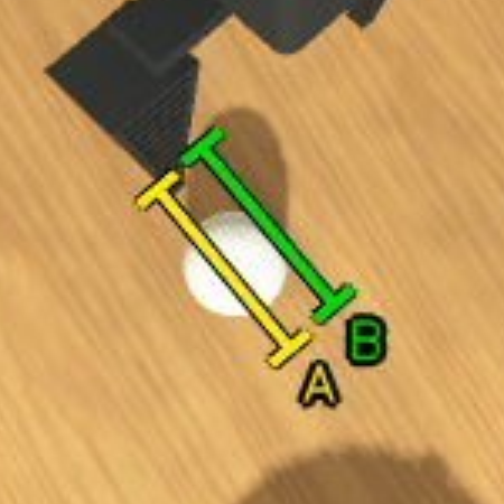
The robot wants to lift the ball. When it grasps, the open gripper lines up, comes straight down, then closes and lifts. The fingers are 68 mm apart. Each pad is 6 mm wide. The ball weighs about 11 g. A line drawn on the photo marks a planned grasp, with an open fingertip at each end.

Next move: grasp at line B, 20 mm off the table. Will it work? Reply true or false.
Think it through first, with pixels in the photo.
Open fingertips: [201, 147] and [333, 304]
Way in: clear.
The fingers overlap it by 7 mm from their tips.
They only catch its edge, so the first finger pushes it aside.
Answer: false
